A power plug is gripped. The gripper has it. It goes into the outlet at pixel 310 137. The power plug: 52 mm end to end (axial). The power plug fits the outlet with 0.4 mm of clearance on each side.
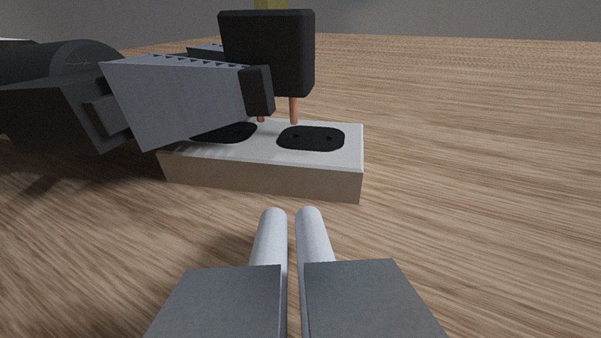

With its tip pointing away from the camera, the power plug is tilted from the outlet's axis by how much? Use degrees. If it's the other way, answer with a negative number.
0
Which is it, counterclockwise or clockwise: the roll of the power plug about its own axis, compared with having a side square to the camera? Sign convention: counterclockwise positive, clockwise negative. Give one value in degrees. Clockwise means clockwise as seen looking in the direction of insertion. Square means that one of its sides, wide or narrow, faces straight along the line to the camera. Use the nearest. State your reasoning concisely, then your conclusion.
Across its tip, its midline runs from (257,121) to (297,123)
Square to the camera, that would run from (256,124) to (298,121)
So it's rolled about 18° clockwise
Answer: -18
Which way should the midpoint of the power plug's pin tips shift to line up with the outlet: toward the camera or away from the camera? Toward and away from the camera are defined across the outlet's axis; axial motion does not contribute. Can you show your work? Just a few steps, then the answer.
Tip at (277,122), outlet at (310,137)
Gap along the axis ≈ 7.5 mm
Pushed straight in, it lands at (278,134)
Its miss has a component of 3.8 px away from the camera
Scale that way ≈ 0.8 px/mm
Offset = 3.8 / 0.8 = 4.7 mm
Answer: Toward
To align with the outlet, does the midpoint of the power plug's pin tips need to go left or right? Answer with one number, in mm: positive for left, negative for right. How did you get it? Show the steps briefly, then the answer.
Tip at (277,122), outlet at (310,137)
Gap along the axis ≈ 7.5 mm
Pushed straight in, it lands at (278,134)
Its miss has a component of 32.2 px left
Scale that way ≈ 1.77 px/mm
Offset = 32.2 / 1.77 = 18.2 mm
Answer: -18.2
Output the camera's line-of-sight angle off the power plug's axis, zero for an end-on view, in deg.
67°
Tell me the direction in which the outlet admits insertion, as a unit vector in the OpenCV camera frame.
[0.01, 0.82, 0.57]
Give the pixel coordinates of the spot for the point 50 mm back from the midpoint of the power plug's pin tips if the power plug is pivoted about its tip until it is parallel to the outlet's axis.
(268,16)
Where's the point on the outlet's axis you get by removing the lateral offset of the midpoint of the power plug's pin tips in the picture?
(310,124)
